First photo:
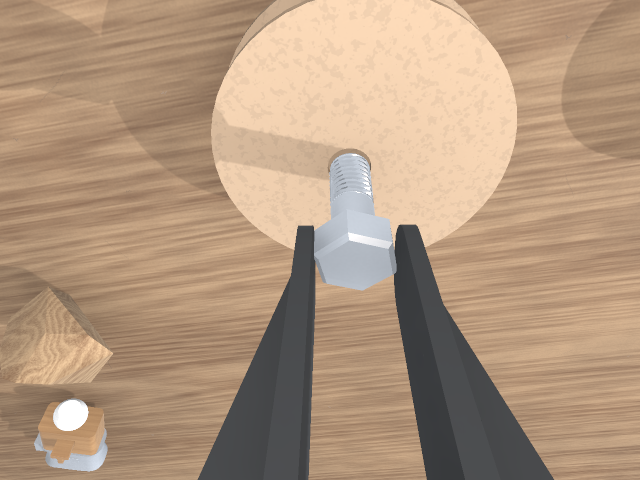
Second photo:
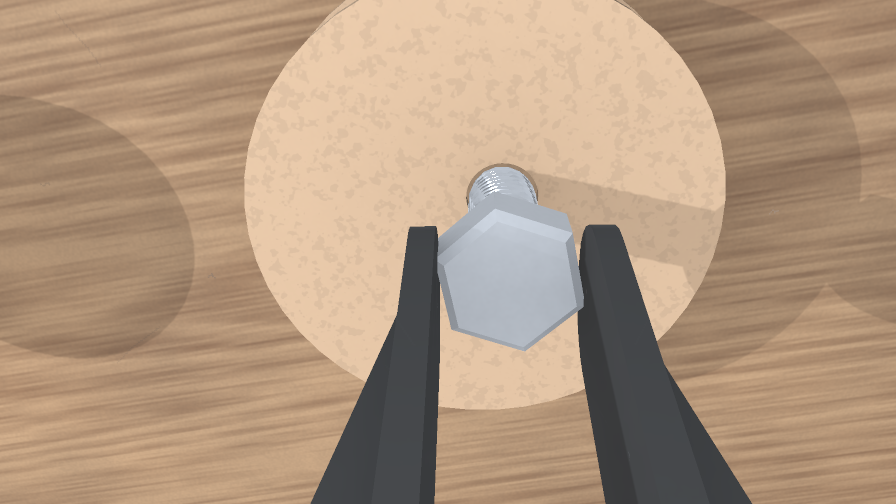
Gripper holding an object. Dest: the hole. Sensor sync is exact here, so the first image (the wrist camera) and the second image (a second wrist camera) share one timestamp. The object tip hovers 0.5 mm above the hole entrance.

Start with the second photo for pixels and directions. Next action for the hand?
Swing the object's back end 5° away from the camera, pivoting on its tip. Then push it straight in.
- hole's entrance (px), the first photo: [349, 167]
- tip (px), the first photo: [349, 168]
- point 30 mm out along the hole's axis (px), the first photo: [353, 234]
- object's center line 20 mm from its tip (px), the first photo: [352, 215]
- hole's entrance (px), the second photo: [502, 197]
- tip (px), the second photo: [502, 197]
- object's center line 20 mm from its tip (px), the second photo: [506, 238]
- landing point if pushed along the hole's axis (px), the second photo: [501, 196]
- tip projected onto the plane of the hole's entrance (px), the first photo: [349, 167]
